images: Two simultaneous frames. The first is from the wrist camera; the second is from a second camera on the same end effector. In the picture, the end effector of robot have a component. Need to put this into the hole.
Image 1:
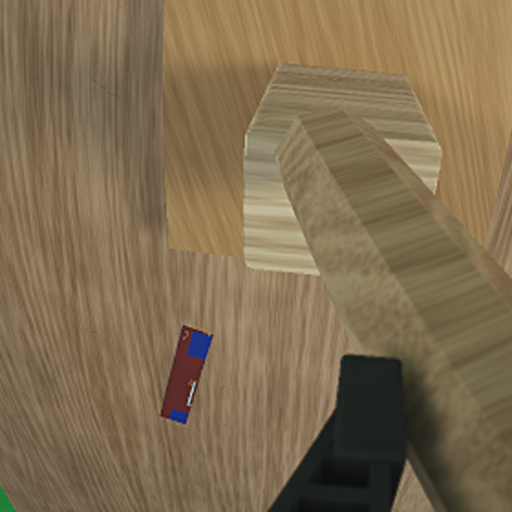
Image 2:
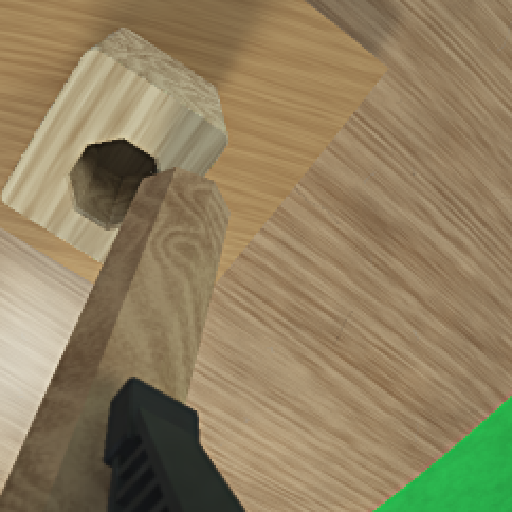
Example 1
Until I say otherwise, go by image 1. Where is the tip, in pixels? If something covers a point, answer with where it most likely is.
[326, 154]
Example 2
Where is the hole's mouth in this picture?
[350, 200]
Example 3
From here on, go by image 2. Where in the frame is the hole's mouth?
[114, 184]
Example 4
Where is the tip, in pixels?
[181, 208]
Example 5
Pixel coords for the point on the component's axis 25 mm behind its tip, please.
[160, 270]
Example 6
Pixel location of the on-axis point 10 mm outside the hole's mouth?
[110, 196]
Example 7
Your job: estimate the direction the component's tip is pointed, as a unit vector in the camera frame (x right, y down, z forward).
[0.24, -0.65, 0.72]
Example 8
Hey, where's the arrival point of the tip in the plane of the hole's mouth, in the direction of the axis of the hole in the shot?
[182, 196]
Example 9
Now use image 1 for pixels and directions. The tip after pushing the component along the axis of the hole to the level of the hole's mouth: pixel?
[327, 140]
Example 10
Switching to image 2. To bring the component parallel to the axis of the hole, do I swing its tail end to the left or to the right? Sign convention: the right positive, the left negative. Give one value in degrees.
7.0
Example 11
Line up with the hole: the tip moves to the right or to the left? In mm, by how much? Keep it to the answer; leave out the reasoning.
18.4 mm left
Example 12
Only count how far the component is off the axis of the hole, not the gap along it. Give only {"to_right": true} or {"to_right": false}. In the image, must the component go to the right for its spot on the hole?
{"to_right": false}
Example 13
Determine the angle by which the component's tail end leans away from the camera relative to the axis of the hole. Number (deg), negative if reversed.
14.7
